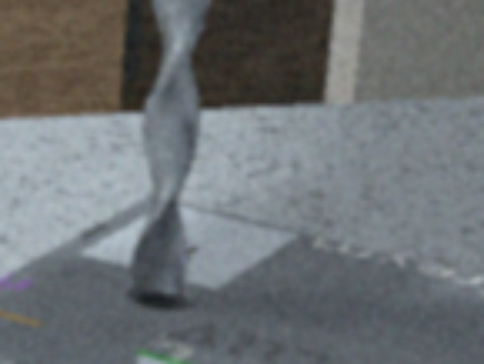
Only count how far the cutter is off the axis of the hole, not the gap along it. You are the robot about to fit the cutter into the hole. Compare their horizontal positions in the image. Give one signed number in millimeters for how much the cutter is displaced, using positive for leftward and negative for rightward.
+1.1 mm
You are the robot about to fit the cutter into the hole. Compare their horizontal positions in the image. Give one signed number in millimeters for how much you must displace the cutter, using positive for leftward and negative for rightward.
-1.1 mm
